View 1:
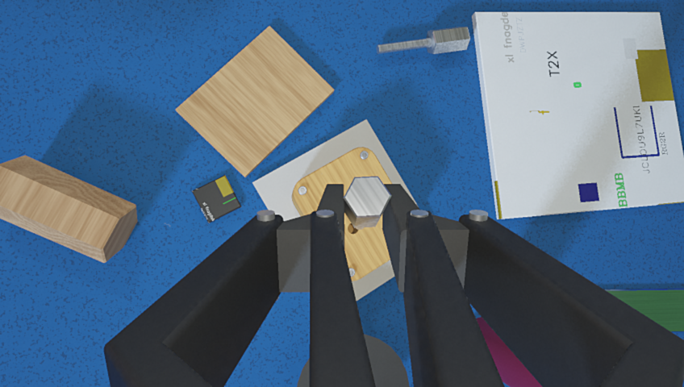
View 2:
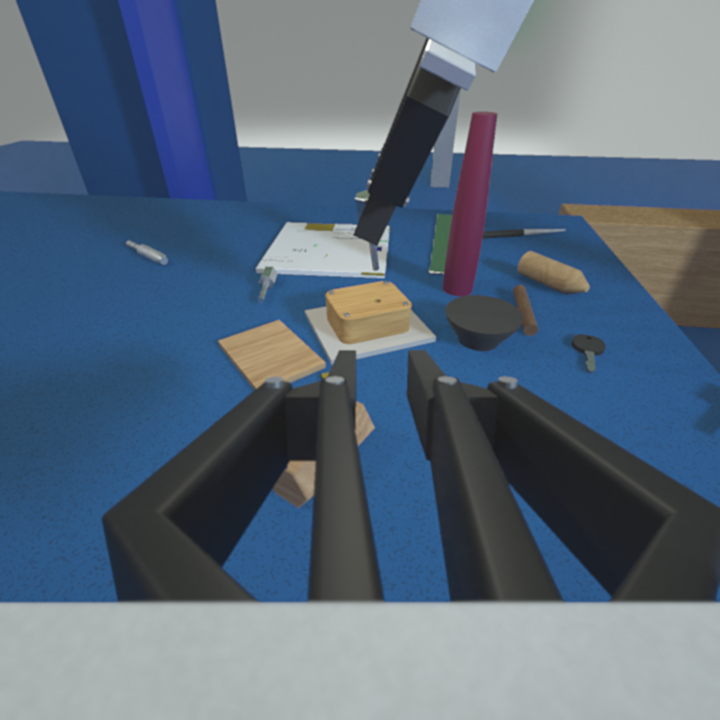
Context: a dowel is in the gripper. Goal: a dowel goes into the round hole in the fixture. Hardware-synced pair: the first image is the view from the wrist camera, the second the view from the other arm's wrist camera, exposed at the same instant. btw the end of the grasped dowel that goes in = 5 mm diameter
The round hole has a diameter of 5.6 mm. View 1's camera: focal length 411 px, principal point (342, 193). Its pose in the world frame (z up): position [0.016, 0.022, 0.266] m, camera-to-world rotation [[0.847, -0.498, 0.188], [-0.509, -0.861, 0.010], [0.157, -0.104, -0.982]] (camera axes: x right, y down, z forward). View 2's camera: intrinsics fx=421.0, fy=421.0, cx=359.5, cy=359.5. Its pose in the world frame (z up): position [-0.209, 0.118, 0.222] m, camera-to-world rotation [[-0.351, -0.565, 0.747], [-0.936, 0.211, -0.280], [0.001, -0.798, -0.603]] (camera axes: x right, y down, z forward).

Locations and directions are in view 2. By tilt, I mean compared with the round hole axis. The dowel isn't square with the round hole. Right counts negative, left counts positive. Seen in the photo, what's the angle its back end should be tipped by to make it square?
-8°
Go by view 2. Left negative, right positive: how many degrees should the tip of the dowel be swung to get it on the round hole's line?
-8°
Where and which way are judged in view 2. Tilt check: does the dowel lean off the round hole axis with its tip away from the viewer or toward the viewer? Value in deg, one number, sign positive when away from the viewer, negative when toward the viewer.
8
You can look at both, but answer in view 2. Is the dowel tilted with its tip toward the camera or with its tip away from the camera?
It's tilted 8° with its tip away from the camera.
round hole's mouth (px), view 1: (353, 228)
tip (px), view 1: (359, 223)
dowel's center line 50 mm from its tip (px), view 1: (366, 199)
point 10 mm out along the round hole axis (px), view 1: (357, 228)
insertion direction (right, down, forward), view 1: [-0.16, 0.10, 0.98]
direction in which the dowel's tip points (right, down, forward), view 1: [0.00, 0.22, 0.97]
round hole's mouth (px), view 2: (377, 300)
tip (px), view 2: (376, 269)
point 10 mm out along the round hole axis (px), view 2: (377, 288)
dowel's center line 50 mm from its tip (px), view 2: (366, 201)
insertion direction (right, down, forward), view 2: [0.00, 0.80, 0.60]
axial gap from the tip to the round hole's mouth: 26.8 mm
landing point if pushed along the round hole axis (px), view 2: (375, 302)
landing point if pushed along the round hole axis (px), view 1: (349, 225)
